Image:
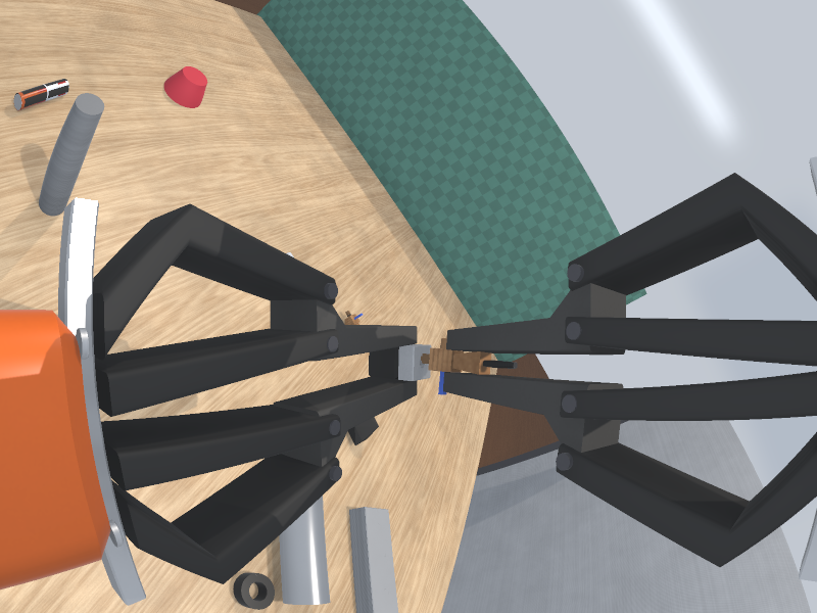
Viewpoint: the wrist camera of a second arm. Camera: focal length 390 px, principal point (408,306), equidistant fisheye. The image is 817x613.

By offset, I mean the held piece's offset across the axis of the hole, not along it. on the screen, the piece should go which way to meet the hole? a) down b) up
a

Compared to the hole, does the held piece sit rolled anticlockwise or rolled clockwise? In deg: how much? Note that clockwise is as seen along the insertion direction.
Can't tell exactly from this view: somewhere between 38 degrees clockwise and 9 degrees anticlockwise. I'd look again from closer, or from another side.

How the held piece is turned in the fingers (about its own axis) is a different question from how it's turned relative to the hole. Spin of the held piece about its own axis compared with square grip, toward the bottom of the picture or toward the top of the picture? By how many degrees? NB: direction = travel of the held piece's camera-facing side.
Hard to tell from this view: probably between 15 degrees up and 33 degrees down. I'd look again from closer, or from another side.

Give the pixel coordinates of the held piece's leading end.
(423,358)

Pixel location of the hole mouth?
(422,362)

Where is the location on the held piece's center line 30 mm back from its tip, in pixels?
(492,363)

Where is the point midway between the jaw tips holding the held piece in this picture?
(466,362)

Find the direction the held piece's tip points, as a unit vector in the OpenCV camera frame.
[-0.84, -0.01, 0.54]

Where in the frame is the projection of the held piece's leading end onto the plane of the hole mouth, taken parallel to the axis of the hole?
(422,358)
